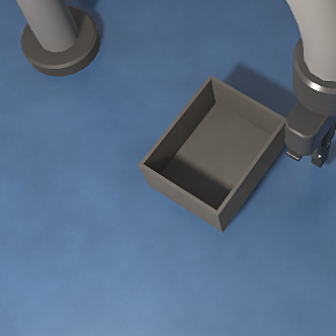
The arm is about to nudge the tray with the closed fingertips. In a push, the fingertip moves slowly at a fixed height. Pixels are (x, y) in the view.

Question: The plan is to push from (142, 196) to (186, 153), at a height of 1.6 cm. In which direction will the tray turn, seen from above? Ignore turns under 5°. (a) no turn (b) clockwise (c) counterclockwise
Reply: b
